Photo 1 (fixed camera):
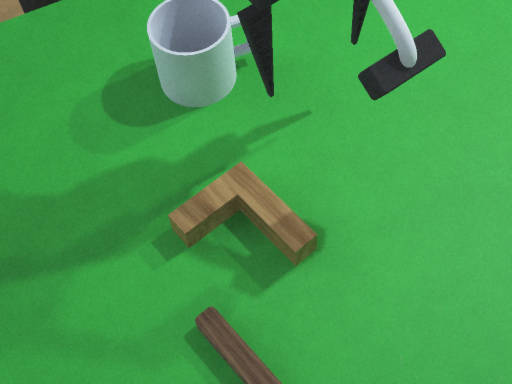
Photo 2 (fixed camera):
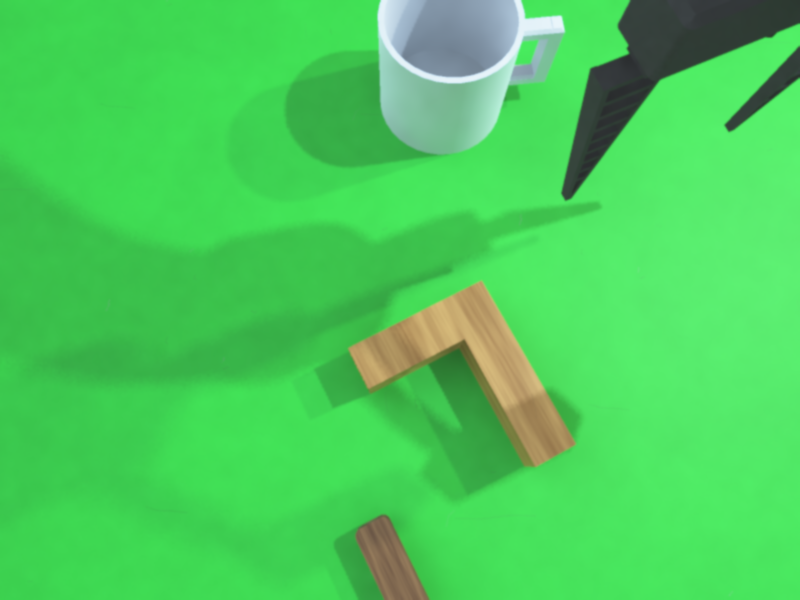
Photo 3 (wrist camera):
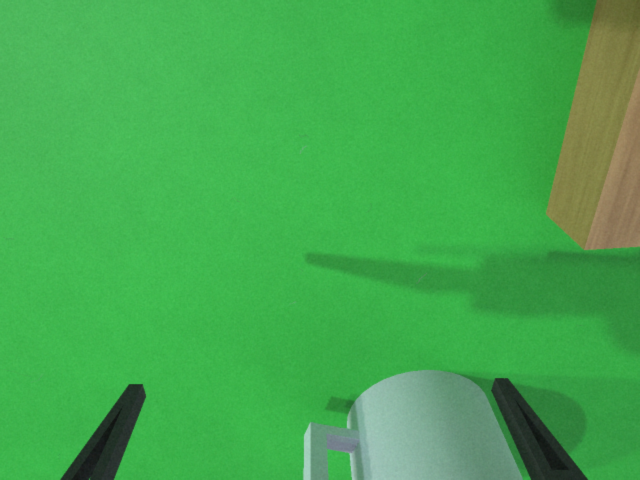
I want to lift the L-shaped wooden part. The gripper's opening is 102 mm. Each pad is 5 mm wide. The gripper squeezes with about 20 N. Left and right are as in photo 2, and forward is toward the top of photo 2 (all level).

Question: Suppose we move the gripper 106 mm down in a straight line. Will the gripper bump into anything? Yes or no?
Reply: Yes
